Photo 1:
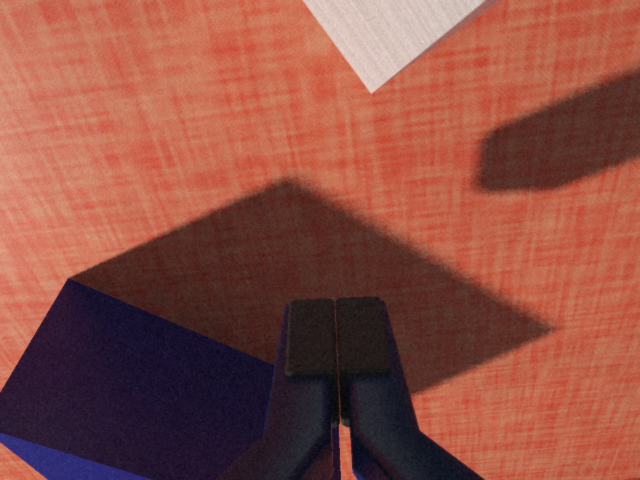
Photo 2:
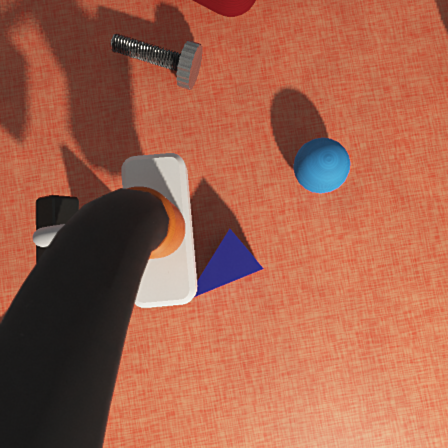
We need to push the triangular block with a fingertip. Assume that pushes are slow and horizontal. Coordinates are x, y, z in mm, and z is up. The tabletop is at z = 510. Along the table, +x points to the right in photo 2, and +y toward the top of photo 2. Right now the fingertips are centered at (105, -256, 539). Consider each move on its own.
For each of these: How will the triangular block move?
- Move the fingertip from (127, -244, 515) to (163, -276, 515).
It slides, and turns clockwise by about 25° (seen from above).
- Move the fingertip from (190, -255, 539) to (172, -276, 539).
It slides along with almost no turn.
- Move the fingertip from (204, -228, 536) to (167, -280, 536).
It slides along with almost no turn.
